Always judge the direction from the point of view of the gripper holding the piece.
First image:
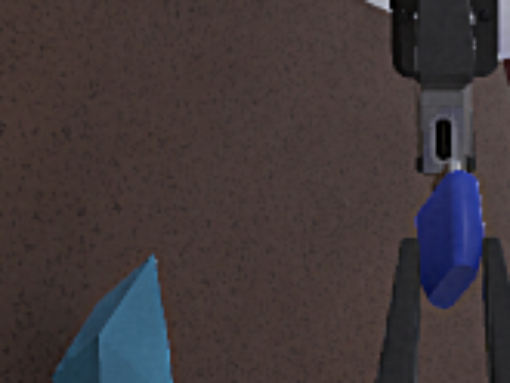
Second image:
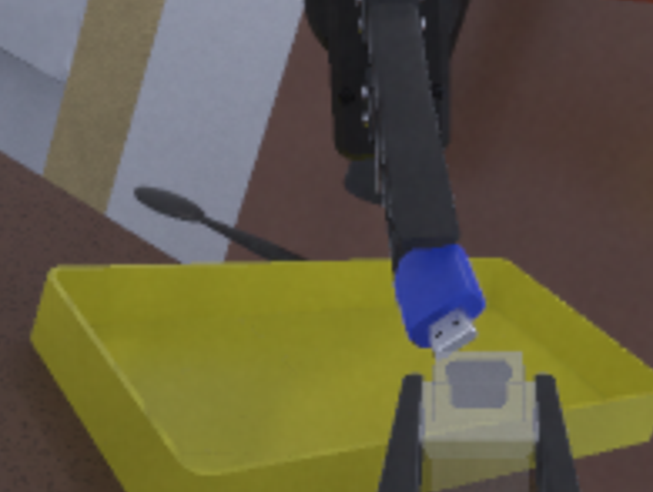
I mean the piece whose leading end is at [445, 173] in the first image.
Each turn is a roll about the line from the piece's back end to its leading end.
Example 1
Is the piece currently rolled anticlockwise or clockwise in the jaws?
clockwise

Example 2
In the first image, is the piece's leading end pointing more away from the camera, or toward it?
away

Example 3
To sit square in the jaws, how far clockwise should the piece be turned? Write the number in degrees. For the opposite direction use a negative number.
-32
